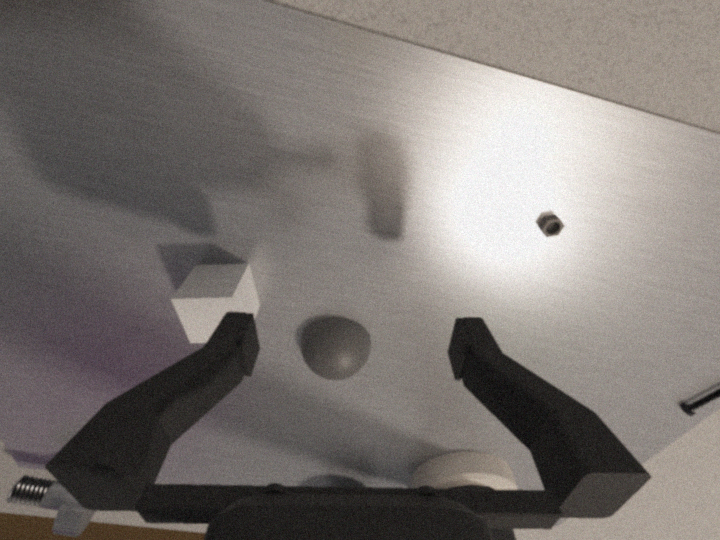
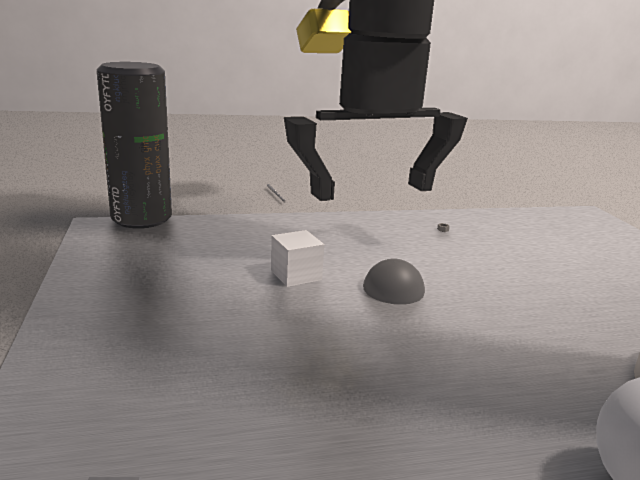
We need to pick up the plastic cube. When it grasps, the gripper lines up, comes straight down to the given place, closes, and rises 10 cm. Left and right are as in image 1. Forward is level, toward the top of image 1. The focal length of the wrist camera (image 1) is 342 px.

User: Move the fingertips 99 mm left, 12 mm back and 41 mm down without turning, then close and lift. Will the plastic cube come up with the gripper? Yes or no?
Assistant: No

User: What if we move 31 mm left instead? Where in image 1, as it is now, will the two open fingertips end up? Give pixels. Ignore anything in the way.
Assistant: (180, 330) and (374, 334)

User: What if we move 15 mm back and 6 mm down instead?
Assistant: (266, 344) and (443, 348)
